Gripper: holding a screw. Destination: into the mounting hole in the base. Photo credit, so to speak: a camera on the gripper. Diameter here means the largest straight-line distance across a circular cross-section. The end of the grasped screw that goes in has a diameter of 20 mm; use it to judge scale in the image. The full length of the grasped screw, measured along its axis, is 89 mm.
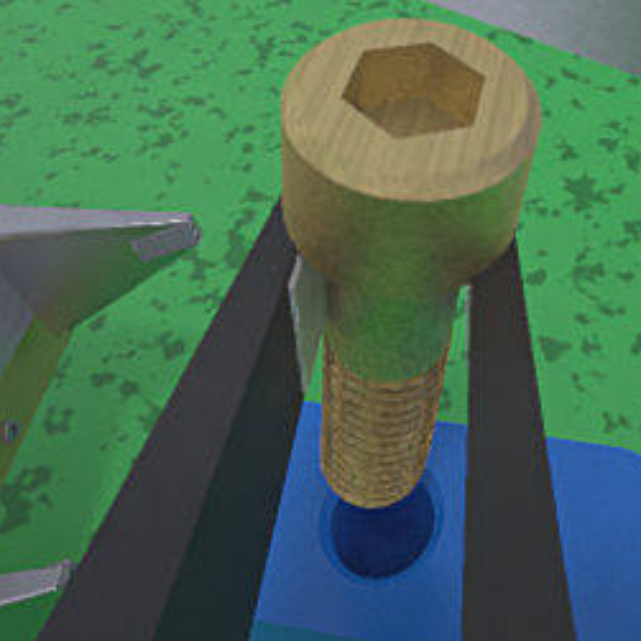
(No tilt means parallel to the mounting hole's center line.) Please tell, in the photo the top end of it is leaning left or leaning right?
right
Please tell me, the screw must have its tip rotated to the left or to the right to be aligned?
To the right.
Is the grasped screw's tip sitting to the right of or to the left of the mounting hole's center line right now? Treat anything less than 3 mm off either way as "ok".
ok
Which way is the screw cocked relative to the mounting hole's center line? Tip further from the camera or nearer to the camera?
Further
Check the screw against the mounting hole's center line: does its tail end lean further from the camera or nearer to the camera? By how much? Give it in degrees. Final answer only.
Nearer, 9°
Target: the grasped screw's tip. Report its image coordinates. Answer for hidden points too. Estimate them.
(375, 451)
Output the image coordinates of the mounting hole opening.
(382, 514)
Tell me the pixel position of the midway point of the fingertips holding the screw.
(402, 218)
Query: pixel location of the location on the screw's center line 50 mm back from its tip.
(393, 286)
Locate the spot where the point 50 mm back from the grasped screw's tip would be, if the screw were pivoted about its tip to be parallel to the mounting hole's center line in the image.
(353, 251)
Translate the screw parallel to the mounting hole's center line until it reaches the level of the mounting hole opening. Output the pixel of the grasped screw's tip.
(382, 514)
